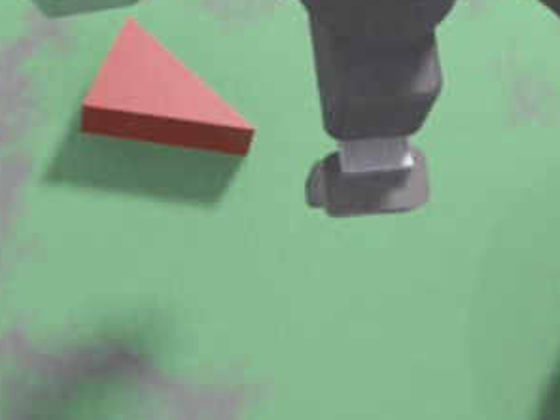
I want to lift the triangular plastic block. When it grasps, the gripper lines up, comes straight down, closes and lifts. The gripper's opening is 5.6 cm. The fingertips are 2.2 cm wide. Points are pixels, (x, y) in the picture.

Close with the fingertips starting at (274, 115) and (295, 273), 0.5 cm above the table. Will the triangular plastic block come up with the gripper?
No
